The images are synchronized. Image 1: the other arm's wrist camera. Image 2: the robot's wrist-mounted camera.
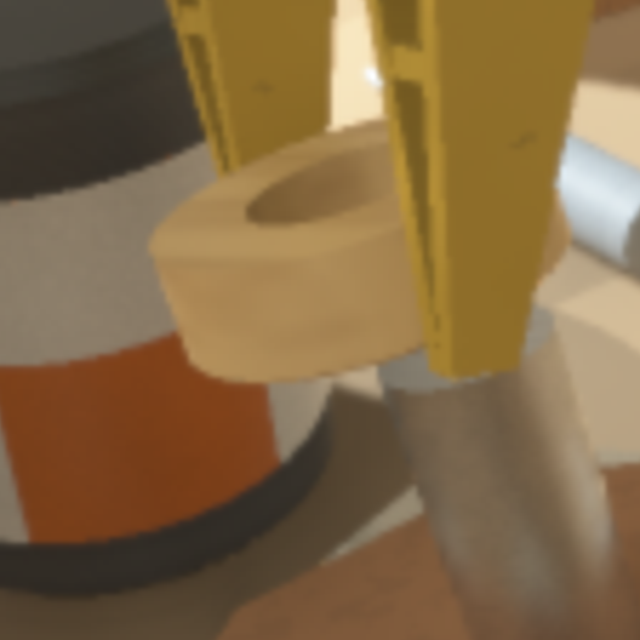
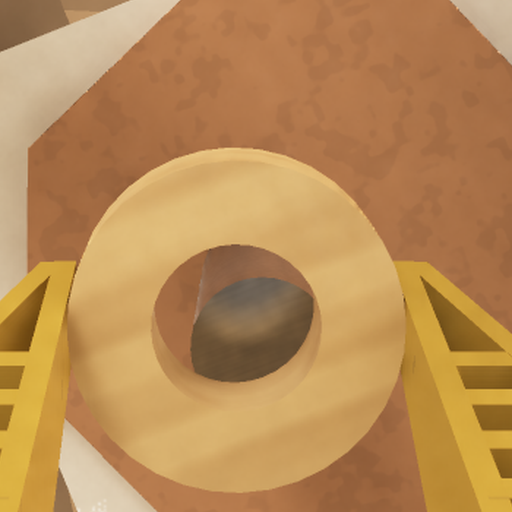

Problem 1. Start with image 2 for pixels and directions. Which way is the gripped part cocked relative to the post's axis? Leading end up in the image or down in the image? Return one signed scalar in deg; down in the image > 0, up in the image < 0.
-1
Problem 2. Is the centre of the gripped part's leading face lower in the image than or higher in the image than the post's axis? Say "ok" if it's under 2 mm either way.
higher
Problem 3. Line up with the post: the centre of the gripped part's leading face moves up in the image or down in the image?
down
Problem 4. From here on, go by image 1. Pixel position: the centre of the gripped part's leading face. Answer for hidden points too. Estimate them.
x=378, y=290
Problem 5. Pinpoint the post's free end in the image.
x=465, y=344
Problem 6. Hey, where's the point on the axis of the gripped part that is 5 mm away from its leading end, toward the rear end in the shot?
x=354, y=218
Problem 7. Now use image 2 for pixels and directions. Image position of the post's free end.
x=262, y=348
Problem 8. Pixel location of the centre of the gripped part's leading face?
x=234, y=304
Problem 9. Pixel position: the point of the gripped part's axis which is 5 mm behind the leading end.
x=235, y=320
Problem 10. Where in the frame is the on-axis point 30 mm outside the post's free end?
x=265, y=469
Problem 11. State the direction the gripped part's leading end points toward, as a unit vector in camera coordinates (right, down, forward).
[0.00, -0.10, 0.99]
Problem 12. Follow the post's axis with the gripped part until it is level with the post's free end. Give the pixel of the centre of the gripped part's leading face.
x=235, y=285
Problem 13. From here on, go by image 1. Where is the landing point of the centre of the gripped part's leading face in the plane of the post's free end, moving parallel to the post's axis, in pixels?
x=411, y=388
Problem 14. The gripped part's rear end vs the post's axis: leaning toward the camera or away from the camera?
away
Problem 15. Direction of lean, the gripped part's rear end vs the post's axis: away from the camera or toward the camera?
away
